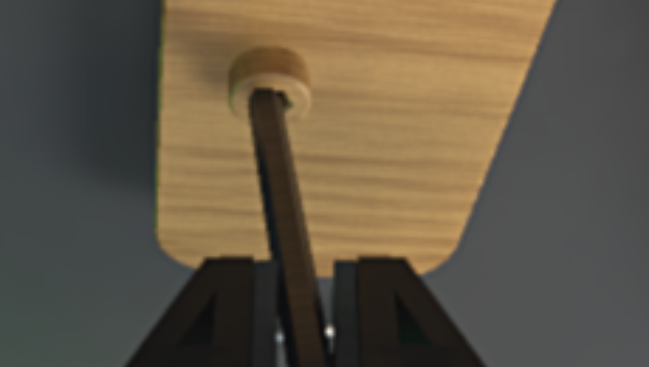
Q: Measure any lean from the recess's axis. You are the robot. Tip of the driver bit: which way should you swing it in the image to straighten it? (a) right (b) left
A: a

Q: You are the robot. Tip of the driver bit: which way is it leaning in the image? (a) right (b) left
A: b

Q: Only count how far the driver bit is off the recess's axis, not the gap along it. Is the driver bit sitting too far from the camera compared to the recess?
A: No

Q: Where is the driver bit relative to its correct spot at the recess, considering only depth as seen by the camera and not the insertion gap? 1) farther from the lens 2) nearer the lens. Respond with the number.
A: 2

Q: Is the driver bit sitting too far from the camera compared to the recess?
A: No

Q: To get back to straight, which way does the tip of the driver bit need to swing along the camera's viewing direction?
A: Toward the camera

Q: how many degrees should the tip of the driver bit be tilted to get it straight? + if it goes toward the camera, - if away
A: +20°

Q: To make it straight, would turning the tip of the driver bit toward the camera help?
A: Yes

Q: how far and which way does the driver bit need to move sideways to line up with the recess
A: 0.7 mm right

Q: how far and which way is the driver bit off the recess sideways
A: 0.7 mm left
